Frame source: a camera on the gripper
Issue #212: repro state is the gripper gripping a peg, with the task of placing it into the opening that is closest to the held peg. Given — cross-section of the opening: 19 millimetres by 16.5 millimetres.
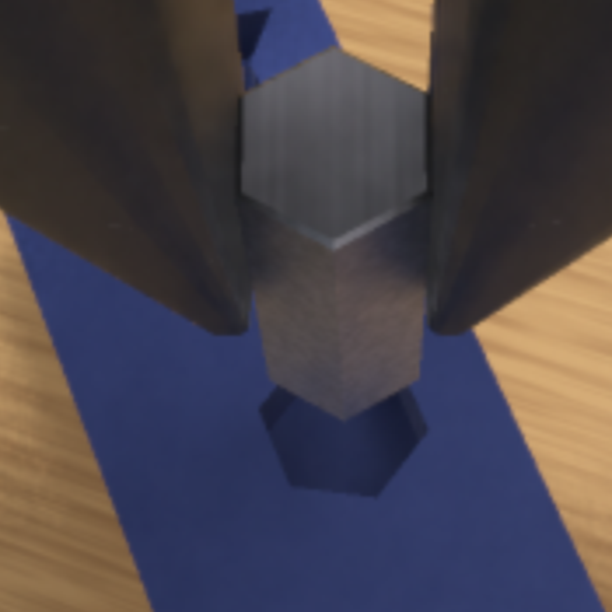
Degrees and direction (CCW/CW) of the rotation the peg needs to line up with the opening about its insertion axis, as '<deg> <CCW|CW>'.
22 CCW
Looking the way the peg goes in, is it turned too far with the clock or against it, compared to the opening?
With it
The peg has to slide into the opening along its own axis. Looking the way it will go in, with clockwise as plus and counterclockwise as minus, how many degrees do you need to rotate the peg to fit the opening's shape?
-22°
